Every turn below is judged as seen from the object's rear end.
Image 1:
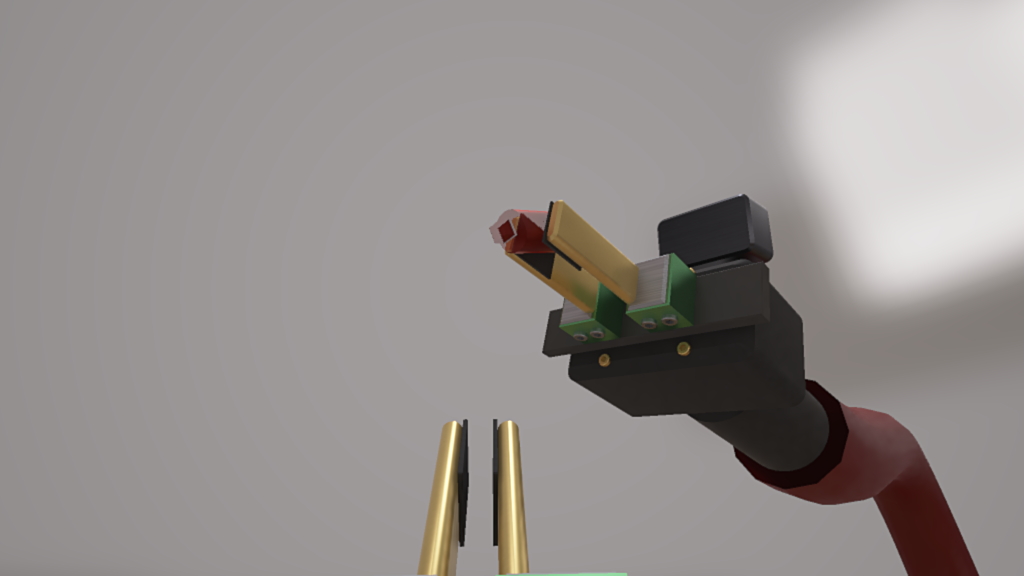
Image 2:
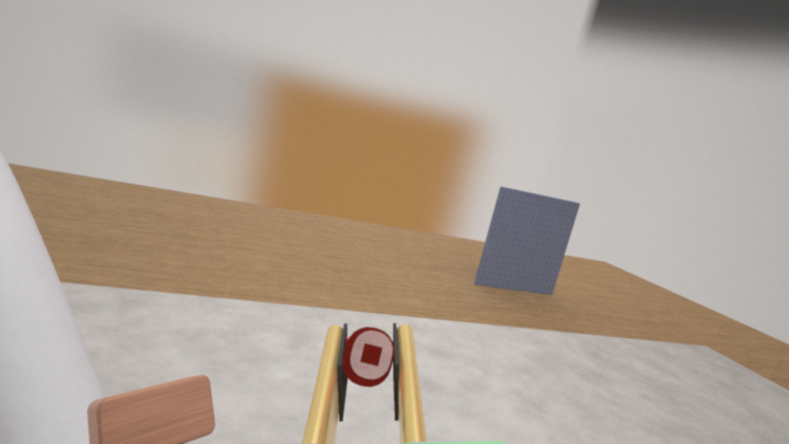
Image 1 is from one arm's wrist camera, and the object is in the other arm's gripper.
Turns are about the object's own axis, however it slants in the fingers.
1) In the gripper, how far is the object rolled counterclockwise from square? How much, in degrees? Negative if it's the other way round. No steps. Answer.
-14

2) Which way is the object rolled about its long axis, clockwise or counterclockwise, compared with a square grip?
Clockwise
